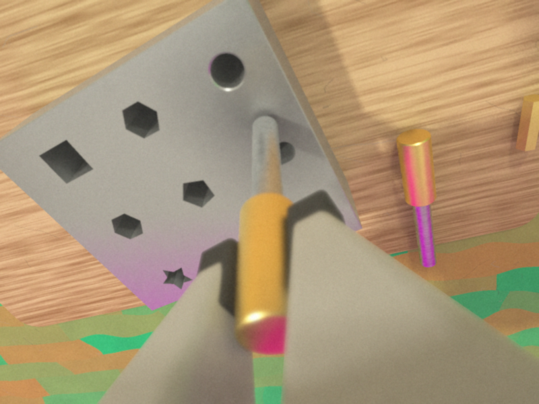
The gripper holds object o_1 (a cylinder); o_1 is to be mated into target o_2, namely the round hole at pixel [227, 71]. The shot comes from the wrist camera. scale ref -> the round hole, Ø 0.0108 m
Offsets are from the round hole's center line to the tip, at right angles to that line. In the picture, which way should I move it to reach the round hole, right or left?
left

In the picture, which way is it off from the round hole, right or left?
right

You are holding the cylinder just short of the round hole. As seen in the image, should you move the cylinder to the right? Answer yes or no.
No

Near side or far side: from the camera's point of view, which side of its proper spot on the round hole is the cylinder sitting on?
Far side

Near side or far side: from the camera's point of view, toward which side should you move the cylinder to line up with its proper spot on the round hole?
Near side

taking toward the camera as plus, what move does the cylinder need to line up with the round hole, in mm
+15 mm

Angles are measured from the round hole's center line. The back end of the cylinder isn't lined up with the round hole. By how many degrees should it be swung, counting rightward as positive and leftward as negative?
-3°

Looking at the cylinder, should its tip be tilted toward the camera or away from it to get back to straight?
away

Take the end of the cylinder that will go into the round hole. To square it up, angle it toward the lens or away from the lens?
Away from the lens
